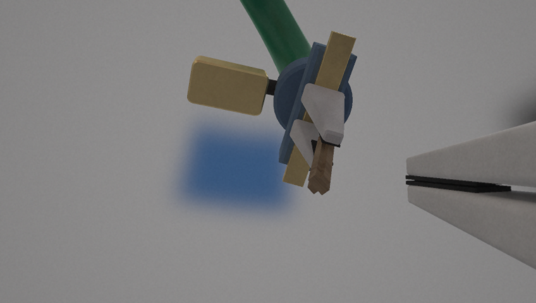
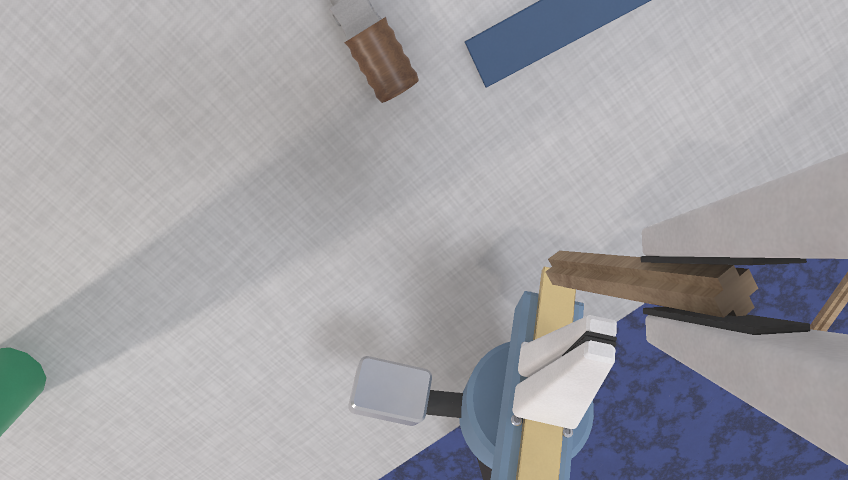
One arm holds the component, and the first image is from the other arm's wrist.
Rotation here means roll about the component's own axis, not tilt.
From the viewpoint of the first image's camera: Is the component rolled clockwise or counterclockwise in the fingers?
Clockwise

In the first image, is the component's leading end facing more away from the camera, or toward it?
Toward

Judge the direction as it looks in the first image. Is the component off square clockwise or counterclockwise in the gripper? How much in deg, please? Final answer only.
31 degrees clockwise

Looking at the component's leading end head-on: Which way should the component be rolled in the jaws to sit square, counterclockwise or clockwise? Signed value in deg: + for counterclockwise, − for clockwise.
31

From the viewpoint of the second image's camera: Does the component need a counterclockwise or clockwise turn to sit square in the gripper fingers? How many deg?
31 degrees clockwise
